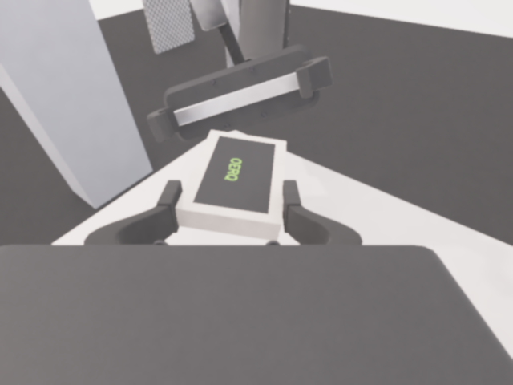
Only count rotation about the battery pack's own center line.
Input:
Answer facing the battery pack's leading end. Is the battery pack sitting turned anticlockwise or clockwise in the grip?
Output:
anticlockwise
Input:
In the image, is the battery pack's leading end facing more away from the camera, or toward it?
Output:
away
